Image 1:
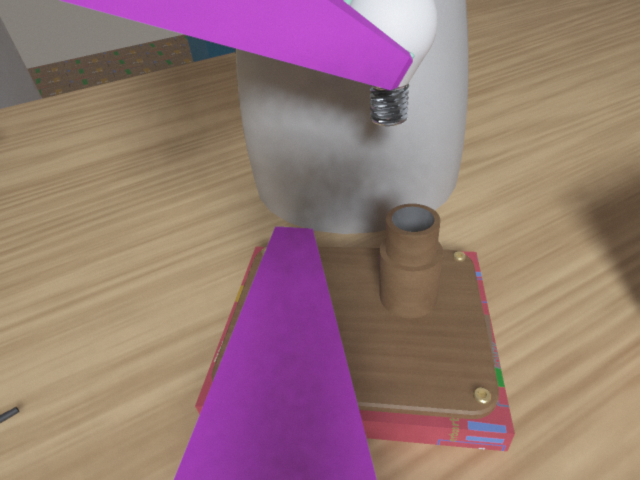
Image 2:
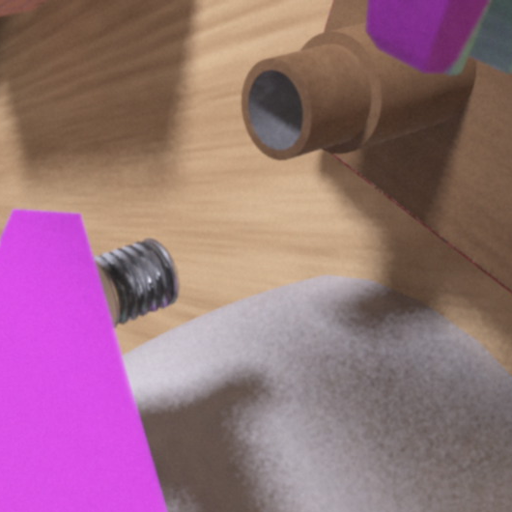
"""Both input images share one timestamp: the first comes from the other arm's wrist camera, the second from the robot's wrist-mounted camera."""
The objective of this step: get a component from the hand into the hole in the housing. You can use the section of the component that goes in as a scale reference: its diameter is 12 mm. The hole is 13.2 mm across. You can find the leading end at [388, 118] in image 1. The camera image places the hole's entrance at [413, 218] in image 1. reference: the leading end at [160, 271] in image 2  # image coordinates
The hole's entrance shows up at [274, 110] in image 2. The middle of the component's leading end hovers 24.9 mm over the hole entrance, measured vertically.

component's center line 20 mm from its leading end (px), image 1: [389, 53]
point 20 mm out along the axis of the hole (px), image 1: [416, 163]
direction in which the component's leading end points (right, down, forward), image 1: [0.09, 0.77, 0.64]
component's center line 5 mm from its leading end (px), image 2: [134, 280]
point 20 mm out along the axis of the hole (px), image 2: [174, 138]
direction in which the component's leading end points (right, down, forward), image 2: [0.87, -0.30, 0.39]
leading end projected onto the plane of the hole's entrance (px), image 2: [276, 229]
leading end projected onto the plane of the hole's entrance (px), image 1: [387, 185]
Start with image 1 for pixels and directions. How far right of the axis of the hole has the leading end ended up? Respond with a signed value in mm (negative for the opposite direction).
-8.7
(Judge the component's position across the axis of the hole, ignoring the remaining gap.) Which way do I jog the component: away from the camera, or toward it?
toward
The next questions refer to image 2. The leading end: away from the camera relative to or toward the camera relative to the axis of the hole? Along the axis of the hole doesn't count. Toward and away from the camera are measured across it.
away
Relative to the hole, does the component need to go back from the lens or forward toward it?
Forward toward the lens, 8.3 mm.
